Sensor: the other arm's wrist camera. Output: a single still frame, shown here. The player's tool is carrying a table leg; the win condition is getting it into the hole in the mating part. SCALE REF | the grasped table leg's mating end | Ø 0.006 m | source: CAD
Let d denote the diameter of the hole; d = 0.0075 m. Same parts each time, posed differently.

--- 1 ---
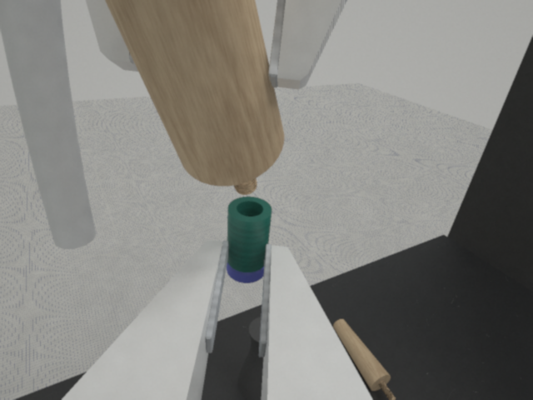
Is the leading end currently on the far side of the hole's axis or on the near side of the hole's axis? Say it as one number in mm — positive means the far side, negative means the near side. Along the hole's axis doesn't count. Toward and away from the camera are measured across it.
-3.3

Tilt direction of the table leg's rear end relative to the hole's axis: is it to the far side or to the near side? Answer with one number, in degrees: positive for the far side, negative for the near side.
-26

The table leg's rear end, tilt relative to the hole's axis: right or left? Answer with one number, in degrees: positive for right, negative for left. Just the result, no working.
-12

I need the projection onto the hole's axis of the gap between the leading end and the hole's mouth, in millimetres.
9.4 mm

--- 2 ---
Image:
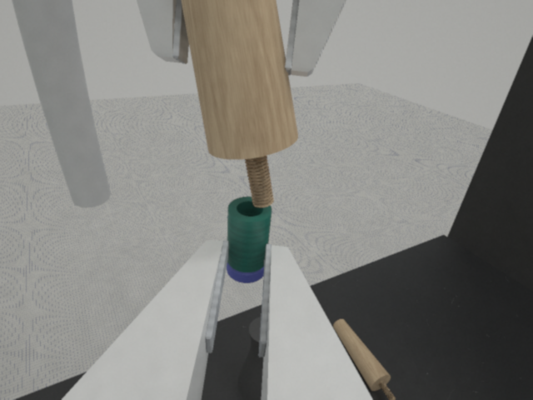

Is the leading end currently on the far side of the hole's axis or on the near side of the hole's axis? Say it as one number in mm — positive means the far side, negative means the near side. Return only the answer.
-0.1

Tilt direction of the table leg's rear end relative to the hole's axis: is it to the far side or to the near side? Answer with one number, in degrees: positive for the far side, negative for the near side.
+5

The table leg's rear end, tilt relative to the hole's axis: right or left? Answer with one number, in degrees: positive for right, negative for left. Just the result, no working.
-13

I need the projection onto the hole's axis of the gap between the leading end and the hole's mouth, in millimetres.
2.4 mm

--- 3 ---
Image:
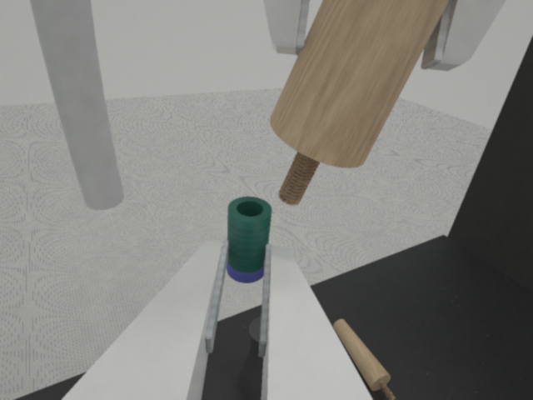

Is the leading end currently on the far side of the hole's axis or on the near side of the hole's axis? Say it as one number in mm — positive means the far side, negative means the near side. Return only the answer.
-6.6

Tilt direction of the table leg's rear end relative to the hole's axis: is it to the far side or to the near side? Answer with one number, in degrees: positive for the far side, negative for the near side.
-2

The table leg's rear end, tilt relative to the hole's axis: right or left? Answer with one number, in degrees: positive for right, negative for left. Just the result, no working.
+15

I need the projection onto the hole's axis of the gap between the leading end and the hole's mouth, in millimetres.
8.9 mm

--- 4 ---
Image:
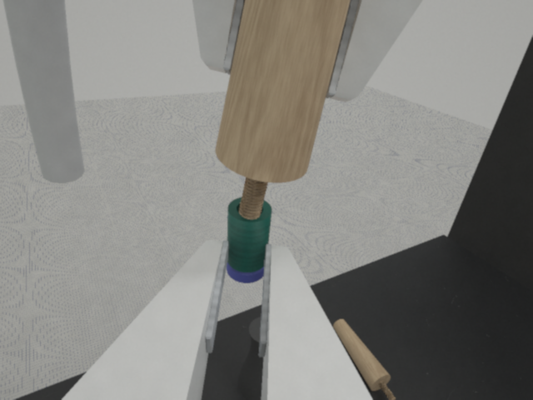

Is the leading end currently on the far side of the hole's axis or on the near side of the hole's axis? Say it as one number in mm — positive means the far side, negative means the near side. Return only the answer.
-2.8

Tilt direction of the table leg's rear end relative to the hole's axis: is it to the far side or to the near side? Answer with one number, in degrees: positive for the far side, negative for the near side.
-2

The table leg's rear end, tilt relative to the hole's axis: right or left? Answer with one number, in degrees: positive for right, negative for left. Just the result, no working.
+7

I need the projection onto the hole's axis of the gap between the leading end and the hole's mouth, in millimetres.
0.5 mm
